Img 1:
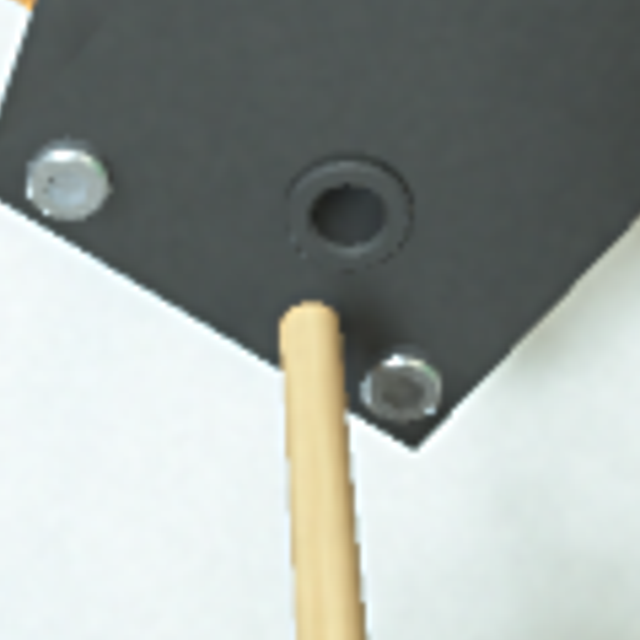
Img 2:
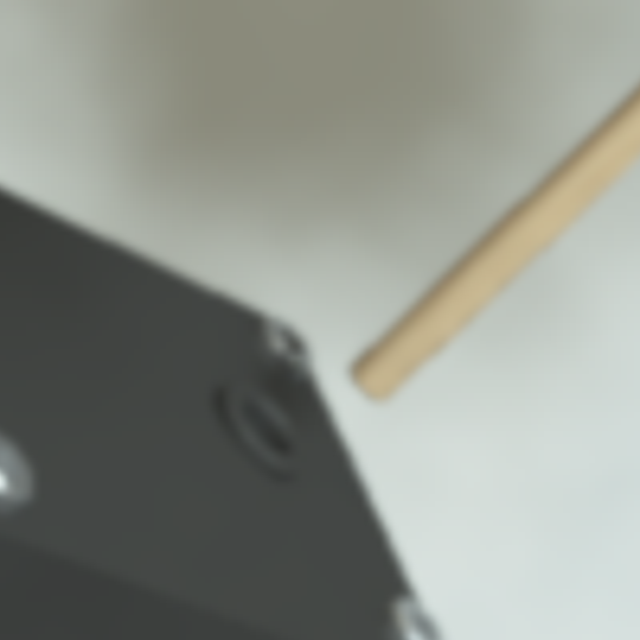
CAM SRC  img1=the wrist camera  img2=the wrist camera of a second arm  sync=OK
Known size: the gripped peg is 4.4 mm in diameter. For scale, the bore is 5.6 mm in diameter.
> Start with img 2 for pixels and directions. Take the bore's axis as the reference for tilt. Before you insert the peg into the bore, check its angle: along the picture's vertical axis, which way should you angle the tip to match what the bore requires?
Up

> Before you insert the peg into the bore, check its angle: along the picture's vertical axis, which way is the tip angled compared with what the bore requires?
Down

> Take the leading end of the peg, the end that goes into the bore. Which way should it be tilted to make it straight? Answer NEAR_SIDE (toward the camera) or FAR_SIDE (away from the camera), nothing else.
FAR_SIDE

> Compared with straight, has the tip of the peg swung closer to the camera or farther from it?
closer

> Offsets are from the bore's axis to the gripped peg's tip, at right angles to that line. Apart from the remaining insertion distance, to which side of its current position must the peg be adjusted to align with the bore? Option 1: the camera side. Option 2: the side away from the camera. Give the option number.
1

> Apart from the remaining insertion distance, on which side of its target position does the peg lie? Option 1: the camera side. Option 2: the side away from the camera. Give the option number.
2

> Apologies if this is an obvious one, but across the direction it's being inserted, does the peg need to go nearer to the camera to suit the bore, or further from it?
nearer

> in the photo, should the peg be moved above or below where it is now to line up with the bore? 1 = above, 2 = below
1

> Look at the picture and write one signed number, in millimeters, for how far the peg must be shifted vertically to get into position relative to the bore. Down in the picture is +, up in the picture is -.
-2.8 mm
